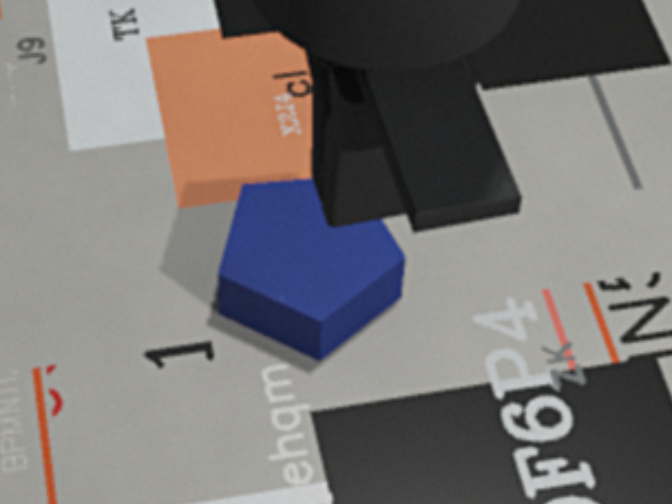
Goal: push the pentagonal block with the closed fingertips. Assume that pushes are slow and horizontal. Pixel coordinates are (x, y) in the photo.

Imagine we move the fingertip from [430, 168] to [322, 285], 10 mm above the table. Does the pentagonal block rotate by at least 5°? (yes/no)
yes
